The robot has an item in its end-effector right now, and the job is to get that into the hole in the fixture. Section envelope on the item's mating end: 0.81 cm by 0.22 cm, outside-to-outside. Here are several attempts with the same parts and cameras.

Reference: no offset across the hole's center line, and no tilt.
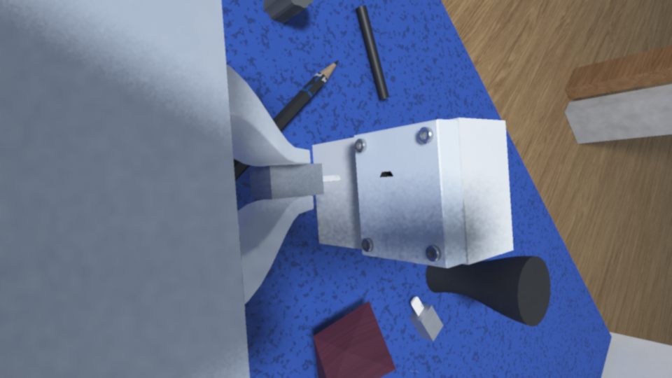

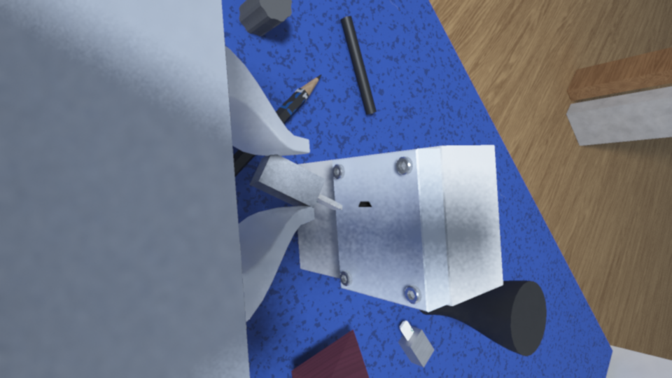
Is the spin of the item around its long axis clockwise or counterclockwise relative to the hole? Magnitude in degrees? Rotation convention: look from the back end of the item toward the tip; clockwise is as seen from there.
0 deg
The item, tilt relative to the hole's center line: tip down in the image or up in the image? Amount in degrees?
down, 31 deg
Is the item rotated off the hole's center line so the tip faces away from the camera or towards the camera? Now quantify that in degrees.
towards, 13 deg
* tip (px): [339, 207]
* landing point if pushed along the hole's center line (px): [367, 204]
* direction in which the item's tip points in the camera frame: [0.84, 0.43, 0.32]

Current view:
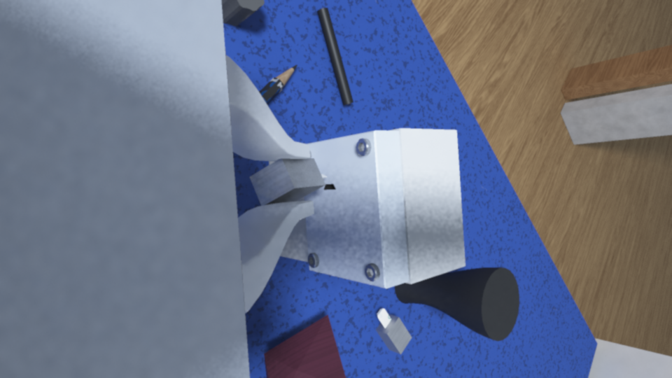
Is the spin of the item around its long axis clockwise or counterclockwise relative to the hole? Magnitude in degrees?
counterclockwise, 22 deg
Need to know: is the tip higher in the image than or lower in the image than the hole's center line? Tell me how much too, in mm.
higher, 3.6 mm
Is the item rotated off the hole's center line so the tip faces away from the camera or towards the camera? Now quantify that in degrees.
away, 25 deg
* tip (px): [319, 178]
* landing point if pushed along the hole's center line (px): [329, 178]
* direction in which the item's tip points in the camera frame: [0.46, -0.05, 0.89]

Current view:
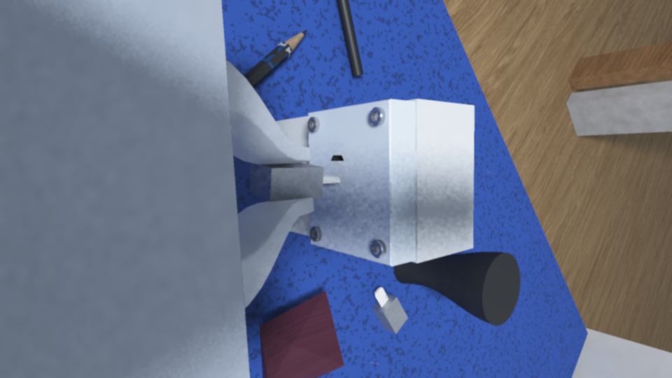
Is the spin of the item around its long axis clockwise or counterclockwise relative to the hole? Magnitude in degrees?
clockwise, 6 deg
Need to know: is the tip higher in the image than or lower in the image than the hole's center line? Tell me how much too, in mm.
lower, 8.1 mm
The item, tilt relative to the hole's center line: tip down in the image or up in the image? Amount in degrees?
down, 1 deg
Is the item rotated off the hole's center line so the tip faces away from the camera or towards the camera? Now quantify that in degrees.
0 deg
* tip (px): [335, 178]
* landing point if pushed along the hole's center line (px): [337, 178]
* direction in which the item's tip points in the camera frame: [0.79, -0.05, 0.62]

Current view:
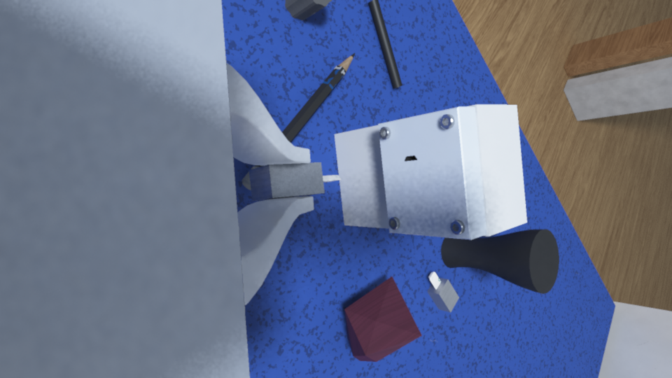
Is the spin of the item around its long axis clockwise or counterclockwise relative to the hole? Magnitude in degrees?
counterclockwise, 4 deg
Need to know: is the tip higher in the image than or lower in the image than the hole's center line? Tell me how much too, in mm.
lower, 4.5 mm
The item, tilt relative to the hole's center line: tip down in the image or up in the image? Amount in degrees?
down, 3 deg
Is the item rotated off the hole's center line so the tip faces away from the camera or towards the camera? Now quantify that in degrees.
0 deg
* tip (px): [335, 178]
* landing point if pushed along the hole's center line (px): [419, 166]
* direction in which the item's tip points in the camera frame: [0.78, -0.07, 0.62]

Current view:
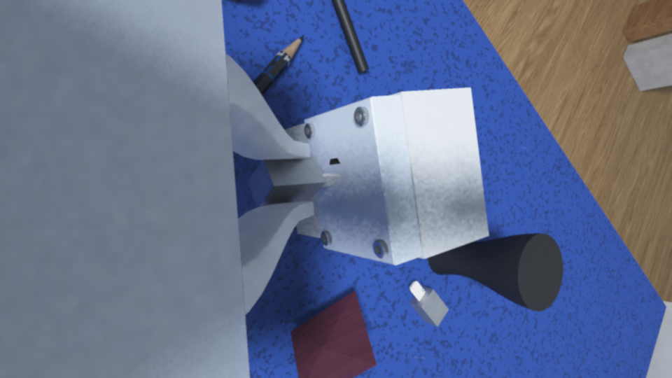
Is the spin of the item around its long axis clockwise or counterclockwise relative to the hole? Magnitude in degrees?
counterclockwise, 31 deg
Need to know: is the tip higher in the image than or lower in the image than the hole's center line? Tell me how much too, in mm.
lower, 6.8 mm
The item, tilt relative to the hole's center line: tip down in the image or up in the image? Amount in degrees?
down, 5 deg
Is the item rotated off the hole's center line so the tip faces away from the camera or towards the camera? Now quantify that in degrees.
away, 7 deg
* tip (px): [335, 178]
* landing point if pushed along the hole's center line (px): [337, 178]
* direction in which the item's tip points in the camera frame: [0.78, -0.07, 0.62]

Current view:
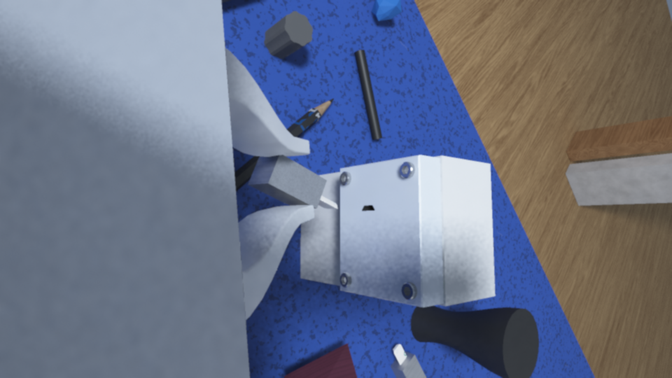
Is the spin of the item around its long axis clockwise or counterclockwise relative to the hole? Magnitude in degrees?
clockwise, 3 deg
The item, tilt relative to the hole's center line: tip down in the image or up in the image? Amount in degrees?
down, 21 deg
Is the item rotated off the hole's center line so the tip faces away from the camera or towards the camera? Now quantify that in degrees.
0 deg
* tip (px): [333, 206]
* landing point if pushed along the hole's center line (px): [375, 208]
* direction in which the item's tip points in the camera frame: [0.72, 0.42, 0.55]

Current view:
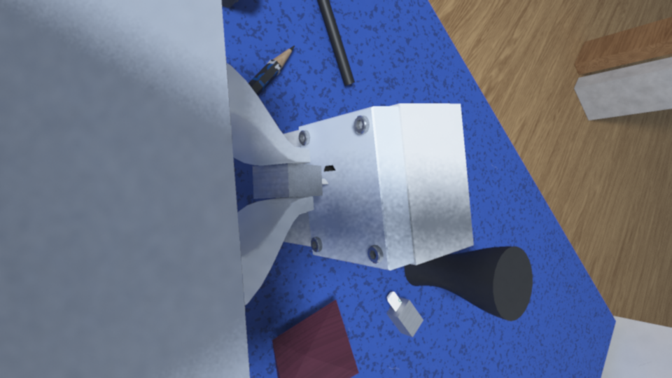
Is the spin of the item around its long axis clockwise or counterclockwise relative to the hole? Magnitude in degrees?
0 deg
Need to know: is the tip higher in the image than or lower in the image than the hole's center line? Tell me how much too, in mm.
lower, 5.1 mm
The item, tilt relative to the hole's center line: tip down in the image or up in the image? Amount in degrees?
down, 5 deg
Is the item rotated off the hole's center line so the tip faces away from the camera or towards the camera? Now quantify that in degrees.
away, 25 deg
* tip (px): [321, 182]
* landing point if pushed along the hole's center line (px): [325, 181]
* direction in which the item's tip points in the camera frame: [0.49, 0.00, 0.87]
